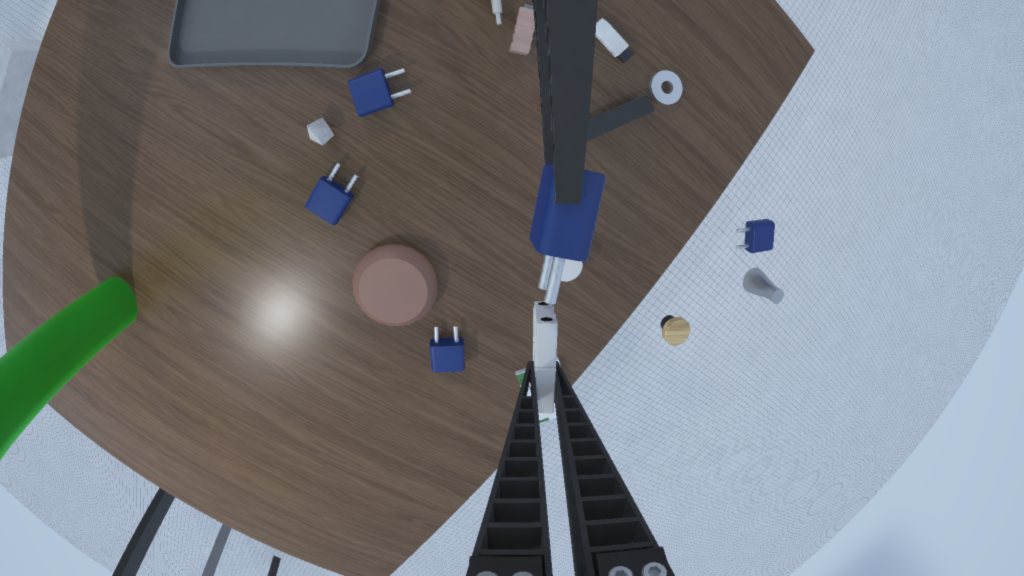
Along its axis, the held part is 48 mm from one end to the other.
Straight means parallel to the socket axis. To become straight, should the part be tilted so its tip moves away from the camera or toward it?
It should be tilted so its tip moves away from the camera.

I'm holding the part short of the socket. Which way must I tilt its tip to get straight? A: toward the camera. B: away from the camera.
B

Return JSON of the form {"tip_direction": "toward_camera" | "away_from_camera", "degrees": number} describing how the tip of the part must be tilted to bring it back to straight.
{"tip_direction": "away_from_camera", "degrees": 2}

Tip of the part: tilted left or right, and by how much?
Left by 11°

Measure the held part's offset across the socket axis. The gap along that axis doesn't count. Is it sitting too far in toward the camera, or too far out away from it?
Too far in toward the camera

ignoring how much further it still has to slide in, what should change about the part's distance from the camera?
make it farther
